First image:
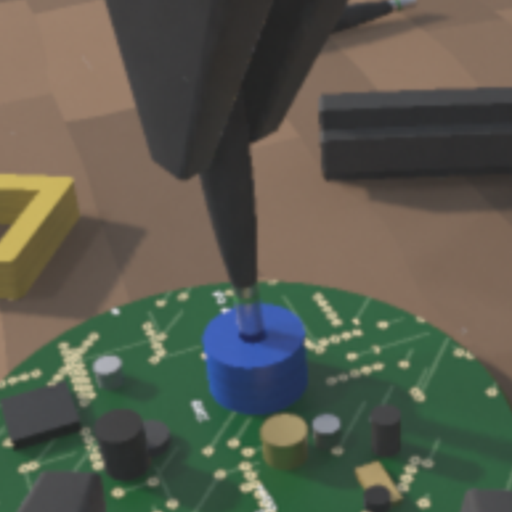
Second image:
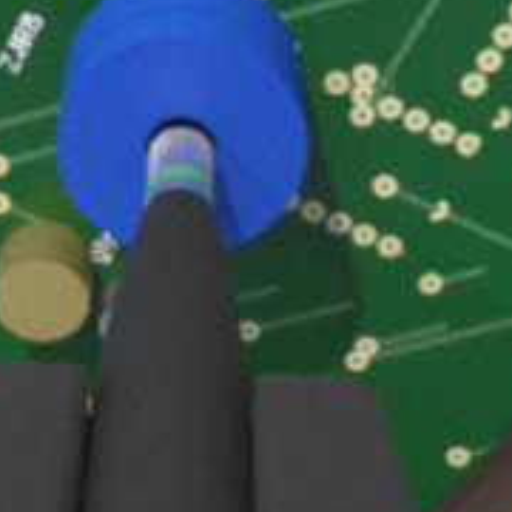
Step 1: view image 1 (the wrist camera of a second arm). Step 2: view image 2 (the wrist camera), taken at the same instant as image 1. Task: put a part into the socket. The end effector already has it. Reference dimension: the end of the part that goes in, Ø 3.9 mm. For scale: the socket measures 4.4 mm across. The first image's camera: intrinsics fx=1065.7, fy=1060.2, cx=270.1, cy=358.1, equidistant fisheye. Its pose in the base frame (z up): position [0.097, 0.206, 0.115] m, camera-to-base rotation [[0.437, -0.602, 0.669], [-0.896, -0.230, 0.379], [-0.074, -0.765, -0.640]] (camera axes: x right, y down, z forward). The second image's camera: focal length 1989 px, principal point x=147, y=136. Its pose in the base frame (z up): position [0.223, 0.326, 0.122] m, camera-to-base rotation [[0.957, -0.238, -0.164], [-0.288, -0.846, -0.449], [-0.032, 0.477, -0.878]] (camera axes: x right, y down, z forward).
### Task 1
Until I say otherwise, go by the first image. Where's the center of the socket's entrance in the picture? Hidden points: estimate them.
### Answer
x=253, y=334
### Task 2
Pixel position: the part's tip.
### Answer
x=252, y=327
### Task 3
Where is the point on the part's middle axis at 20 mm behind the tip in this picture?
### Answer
x=232, y=212
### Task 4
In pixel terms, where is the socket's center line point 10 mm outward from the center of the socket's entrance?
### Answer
x=247, y=281
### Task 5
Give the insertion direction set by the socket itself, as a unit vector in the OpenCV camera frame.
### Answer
[0.07, 0.76, 0.64]
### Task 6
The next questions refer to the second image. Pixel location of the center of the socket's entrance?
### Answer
x=181, y=148
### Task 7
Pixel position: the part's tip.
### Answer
x=181, y=156
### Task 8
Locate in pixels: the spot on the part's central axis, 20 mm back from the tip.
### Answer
x=174, y=322
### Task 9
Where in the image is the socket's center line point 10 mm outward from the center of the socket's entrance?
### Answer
x=178, y=234
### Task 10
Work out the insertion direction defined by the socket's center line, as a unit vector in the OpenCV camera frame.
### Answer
[0.03, -0.48, 0.88]
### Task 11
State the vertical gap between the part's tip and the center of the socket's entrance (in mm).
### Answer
1.3
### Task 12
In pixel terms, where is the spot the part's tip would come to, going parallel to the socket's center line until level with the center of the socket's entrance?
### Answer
x=181, y=145
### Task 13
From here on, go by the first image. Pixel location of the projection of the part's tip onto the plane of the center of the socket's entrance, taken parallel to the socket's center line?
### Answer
x=252, y=333
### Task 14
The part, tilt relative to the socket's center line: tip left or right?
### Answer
Right
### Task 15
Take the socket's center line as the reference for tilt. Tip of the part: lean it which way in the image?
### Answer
Left
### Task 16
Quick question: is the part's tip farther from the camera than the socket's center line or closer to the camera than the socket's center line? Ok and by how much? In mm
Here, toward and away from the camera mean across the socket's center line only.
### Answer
0.2 mm farther
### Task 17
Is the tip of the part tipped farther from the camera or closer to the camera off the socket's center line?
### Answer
Closer
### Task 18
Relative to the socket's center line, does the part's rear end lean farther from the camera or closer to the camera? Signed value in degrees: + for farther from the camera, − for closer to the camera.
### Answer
+2.8
